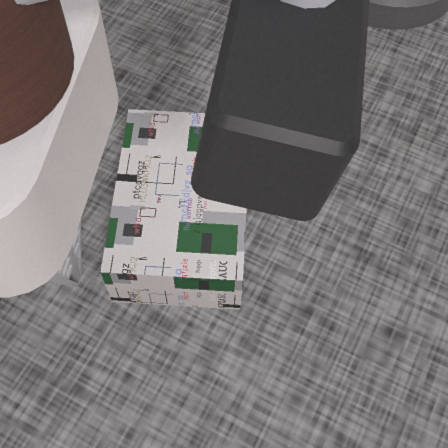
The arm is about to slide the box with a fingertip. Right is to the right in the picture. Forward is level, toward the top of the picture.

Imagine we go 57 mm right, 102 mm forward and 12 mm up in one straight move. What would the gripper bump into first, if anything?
The box
